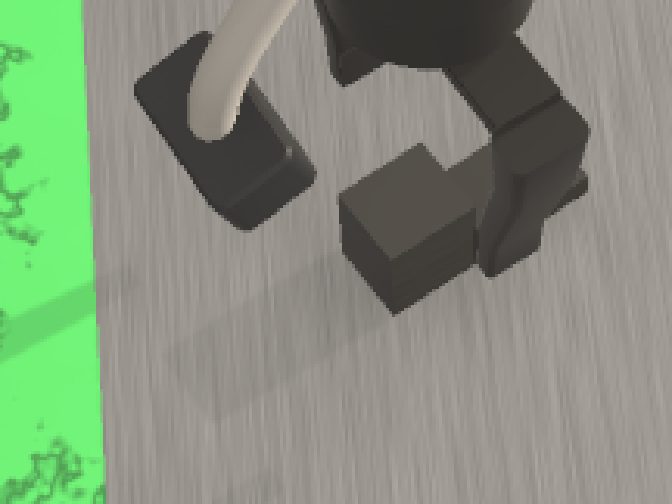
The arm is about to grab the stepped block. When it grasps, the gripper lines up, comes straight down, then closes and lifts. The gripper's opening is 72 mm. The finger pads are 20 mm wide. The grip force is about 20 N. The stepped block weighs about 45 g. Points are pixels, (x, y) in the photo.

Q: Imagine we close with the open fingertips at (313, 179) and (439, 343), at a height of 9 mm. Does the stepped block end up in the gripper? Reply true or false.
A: true
